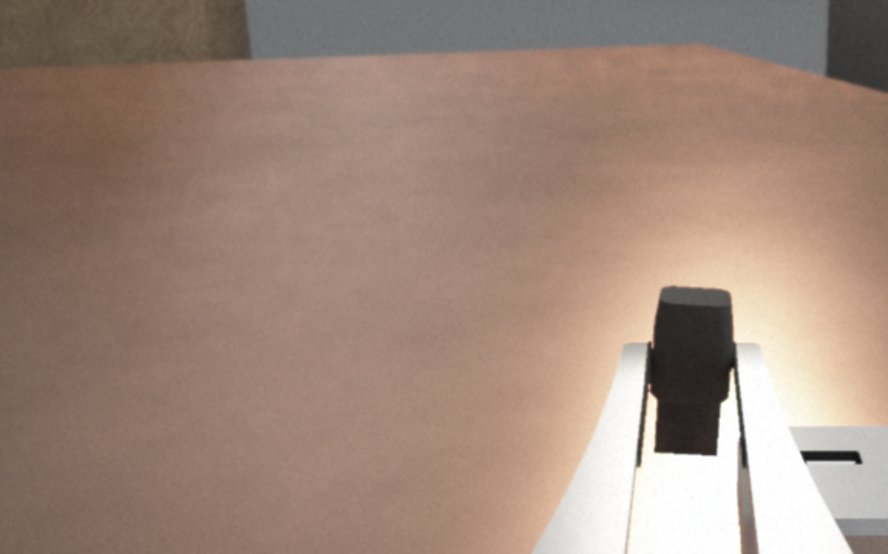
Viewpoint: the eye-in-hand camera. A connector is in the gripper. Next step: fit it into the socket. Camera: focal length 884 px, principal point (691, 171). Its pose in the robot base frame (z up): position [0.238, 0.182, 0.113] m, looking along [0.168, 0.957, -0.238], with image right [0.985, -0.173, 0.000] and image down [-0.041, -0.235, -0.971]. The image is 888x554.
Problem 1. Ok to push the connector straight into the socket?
No. Swing the connector's rear end 4° to the left, pivoting on its bottom. Move the connector 28.0 mm to the right and 12.3 mm further from the camera. Then guide it straight in.
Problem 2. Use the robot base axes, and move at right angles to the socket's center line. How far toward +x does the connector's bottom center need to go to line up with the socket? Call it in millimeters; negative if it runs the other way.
30.2
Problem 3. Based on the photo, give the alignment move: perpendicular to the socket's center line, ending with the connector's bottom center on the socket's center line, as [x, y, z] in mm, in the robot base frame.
[30.2, 4.6, 0.0]
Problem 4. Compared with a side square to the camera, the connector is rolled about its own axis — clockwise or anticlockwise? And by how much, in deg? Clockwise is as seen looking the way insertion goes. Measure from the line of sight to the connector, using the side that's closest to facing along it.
Anticlockwise, 2°
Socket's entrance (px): (830, 457)
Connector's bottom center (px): (685, 449)
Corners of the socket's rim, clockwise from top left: (798, 450), (858, 450), (863, 464), (801, 464)
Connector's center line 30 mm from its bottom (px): (695, 300)
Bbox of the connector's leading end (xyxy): [653, 441, 717, 458]
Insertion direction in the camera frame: [0.00, 0.97, 0.24]
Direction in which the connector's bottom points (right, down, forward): [-0.06, 0.97, 0.23]
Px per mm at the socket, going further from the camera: 2.8
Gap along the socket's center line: 7.7 mm
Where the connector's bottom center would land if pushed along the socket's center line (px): (685, 486)
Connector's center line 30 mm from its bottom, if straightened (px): (685, 300)
